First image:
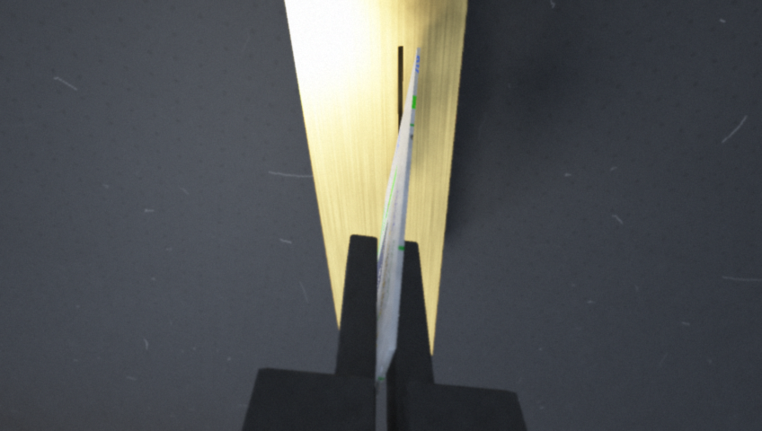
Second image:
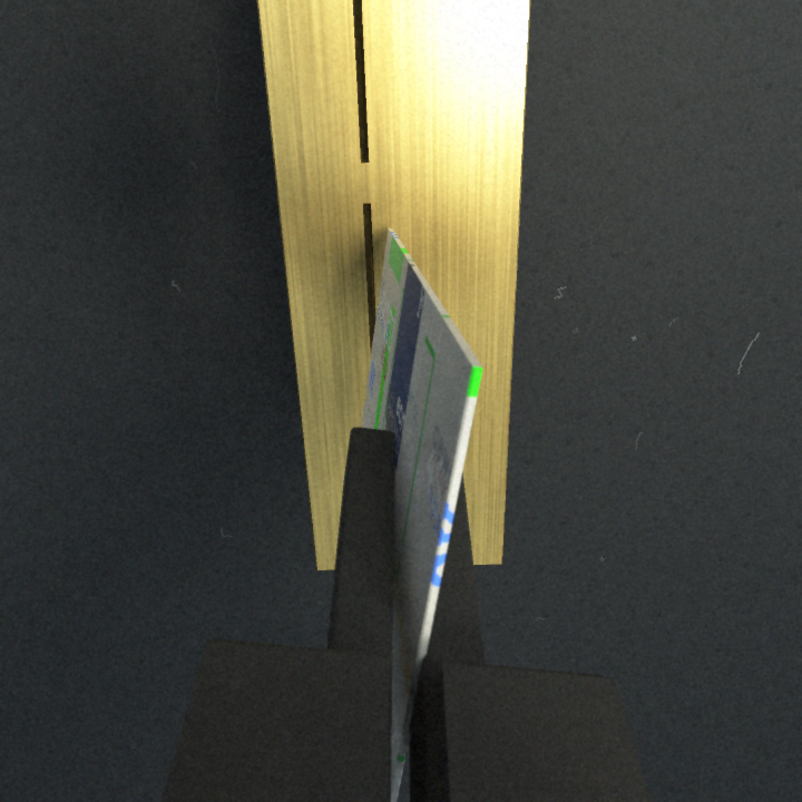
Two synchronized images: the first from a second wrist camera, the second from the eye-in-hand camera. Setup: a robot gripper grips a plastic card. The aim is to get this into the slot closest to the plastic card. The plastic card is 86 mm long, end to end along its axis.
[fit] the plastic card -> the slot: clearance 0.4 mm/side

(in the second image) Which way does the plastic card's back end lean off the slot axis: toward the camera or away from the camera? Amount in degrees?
4.9° toward
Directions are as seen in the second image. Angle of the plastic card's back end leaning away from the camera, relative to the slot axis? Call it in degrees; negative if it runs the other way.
-4.9
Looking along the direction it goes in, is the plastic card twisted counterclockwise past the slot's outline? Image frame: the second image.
No.
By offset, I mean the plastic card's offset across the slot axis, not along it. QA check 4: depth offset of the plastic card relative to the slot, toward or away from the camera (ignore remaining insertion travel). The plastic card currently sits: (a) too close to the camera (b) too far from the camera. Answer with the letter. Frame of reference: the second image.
b
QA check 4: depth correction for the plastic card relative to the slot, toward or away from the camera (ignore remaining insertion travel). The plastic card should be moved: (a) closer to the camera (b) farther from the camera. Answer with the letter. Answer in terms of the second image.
a
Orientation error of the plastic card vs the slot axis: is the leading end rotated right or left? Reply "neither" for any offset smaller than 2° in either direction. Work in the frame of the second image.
left
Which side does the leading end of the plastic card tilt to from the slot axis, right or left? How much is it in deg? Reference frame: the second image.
4.3° left
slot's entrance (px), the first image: (400, 130)
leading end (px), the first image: (400, 130)
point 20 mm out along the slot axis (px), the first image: (401, 165)
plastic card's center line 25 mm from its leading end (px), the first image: (394, 183)
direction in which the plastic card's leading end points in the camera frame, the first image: [0.10, -0.72, 0.68]
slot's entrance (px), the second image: (372, 331)
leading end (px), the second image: (372, 356)
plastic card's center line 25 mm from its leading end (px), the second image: (381, 398)
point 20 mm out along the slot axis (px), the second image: (371, 367)
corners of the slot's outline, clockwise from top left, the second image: (363, 207), (371, 206), (381, 436), (374, 436)
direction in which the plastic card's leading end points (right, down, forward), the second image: [-0.10, -0.37, 0.92]
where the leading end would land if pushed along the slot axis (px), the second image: (373, 346)
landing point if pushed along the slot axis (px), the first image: (400, 120)
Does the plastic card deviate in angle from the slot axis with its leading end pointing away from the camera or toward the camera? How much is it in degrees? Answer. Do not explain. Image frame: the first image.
4.4° toward
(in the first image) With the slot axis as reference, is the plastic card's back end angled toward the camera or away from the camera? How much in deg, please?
4.4° away
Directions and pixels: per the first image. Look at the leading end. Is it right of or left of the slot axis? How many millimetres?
0.2 mm right
